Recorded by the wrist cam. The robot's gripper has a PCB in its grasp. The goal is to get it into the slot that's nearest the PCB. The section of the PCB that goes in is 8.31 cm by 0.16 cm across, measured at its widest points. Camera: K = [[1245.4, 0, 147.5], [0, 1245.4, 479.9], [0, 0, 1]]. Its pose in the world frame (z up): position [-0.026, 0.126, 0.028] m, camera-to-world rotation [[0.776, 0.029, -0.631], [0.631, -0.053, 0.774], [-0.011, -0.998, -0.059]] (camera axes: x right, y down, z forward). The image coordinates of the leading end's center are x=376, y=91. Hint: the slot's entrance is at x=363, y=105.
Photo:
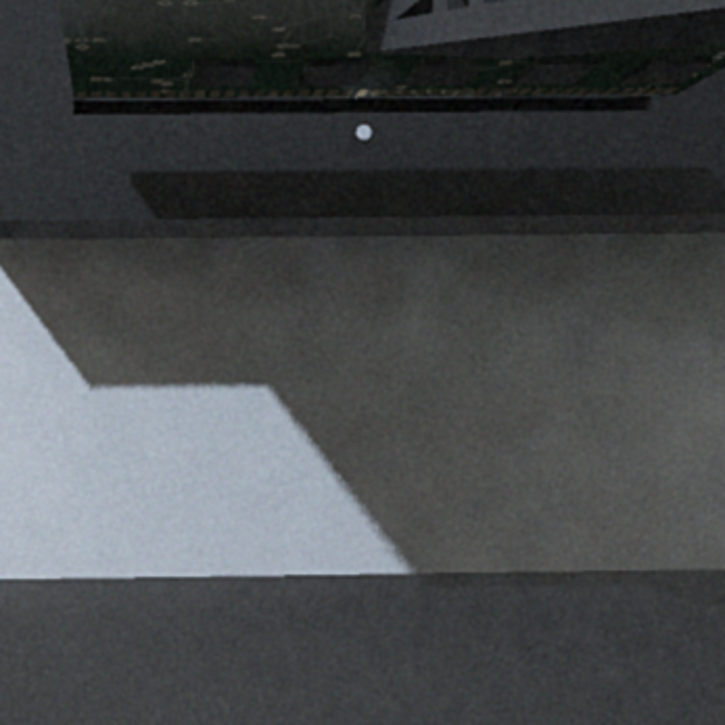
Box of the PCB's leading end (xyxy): [87, 83, 663, 99]
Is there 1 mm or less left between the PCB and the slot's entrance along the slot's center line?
No
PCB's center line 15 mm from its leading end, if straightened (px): x=400, y=60
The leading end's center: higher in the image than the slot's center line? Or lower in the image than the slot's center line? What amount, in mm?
0.0 mm
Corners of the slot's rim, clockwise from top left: x=83, y=100, x=641, y=96, x=641, y=111, x=83, y=115
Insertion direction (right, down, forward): [-0.02, -0.06, 1.00]
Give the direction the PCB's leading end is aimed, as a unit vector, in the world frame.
[-0.65, 0.76, 0.00]
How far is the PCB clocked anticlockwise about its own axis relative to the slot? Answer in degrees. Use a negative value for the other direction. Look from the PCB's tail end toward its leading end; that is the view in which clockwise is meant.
0
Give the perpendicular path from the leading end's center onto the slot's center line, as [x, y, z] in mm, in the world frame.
[-0.2, -0.1, 0.0]
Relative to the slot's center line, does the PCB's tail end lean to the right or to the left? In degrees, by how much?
0°
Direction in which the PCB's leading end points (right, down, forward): [-0.02, -0.06, 1.00]
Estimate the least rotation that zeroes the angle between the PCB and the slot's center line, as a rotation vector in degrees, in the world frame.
[0, 0, 0]
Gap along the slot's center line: 8.4 mm
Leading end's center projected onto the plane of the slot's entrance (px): x=365, y=105
